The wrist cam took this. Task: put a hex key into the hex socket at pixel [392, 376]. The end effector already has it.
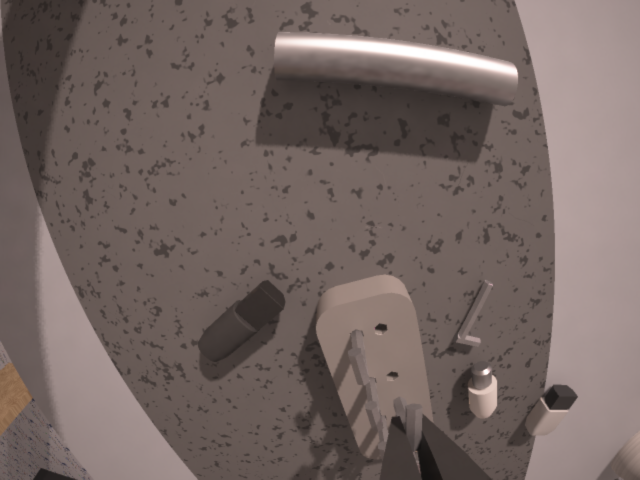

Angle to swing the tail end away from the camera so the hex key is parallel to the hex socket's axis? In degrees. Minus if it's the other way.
+24
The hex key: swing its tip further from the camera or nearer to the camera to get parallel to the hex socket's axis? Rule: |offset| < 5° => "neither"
nearer
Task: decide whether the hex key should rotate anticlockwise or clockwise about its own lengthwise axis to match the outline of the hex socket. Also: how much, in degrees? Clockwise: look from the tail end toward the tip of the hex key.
Hard to tell from this view: somewhere between 11° clockwise and 18° anticlockwise. A closer look or another angle would help.
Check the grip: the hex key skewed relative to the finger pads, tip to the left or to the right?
right
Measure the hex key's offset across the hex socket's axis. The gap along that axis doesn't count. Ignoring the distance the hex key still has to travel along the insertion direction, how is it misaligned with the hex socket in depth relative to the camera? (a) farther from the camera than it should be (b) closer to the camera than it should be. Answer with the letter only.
b
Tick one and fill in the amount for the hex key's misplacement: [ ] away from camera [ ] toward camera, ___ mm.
Toward camera, 10.2 mm
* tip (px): [399, 402]
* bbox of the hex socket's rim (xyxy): [386, 371, 398, 380]
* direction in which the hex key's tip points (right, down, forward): [0.09, 0.09, 0.99]
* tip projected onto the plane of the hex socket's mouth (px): [389, 360]
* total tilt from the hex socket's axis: 24°
